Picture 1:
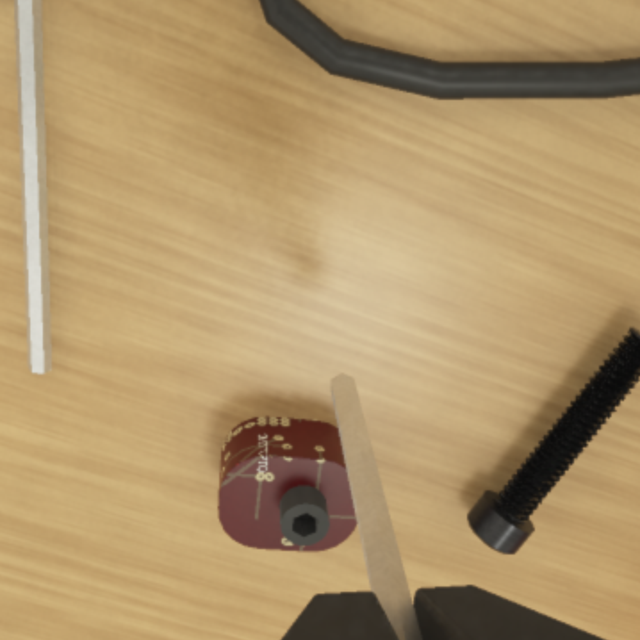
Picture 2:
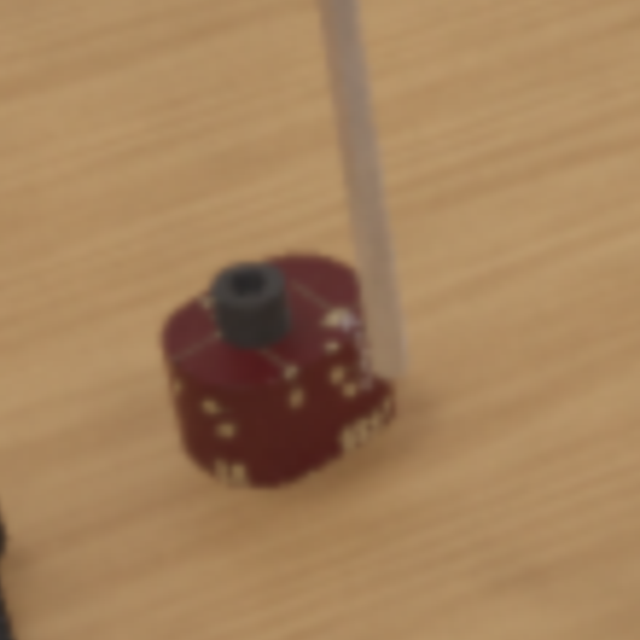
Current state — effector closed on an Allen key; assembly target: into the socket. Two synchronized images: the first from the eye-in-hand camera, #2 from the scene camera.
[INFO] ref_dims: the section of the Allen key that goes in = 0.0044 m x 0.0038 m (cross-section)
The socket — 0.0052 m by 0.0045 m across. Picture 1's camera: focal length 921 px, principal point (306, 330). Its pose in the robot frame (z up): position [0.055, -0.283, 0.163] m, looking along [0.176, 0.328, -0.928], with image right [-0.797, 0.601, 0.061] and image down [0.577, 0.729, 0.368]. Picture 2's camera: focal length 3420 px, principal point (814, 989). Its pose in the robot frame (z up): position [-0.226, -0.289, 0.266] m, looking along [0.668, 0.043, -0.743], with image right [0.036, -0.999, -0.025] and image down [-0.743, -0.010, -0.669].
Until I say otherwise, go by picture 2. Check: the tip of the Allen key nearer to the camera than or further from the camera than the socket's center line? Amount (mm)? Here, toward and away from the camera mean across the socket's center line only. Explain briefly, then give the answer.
Picture 2: tip at (391, 369), socket at (247, 283)
Picture 1: tip at (342, 384), socket at (305, 525)
Let g be the gap along the axis, d the offset away from picture 2's camera, and s the offset to the right in picture 2
s ≈ 14.8 mm
In picture 2 it looks -11.8 mm out along the axis: 0.81 g + 0.58 d - 0.01 s = -11.8
In picture 1 it looks 8.5 mm across the axis (right is positive): -0.71 d - 0.71 s = 8.5
Solving: g = 4.8 mm, d = -26.8 mm
Answer: Nearer, 26.8 mm
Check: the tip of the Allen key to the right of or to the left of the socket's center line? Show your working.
Tip at (391, 369), socket at (247, 283)
Gap along the axis ≈ 5.0 mm
Pushed straight in, it lands at (396, 404)
Its miss has a component of 128.2 px to the right
Scale that way ≈ 8.67 px/mm
Offset = 128.2 / 8.67 = 14.8 mm
Answer: Right
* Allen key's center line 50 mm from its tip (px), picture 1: (385, 570)
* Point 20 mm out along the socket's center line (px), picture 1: (312, 595)
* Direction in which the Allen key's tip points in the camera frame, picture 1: [-0.06, -0.37, 0.93]
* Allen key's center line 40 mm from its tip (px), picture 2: (346, 60)
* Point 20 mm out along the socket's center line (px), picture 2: (221, 139)
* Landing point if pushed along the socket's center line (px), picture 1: (339, 371)
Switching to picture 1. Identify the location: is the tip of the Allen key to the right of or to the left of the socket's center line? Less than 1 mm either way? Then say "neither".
Right
